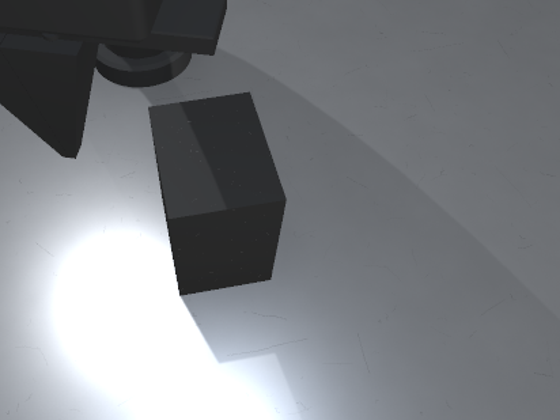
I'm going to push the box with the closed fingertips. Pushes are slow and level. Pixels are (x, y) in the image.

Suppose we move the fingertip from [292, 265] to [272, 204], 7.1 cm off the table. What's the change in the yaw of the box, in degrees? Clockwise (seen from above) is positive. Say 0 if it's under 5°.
-11

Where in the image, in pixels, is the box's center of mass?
[213, 198]
